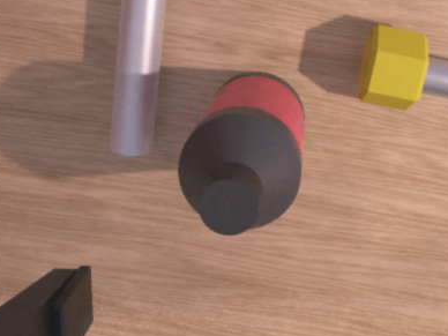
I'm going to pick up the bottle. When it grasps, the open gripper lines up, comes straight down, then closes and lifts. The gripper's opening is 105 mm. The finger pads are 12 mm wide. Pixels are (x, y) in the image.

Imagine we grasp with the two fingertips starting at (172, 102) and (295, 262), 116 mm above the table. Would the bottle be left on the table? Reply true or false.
false
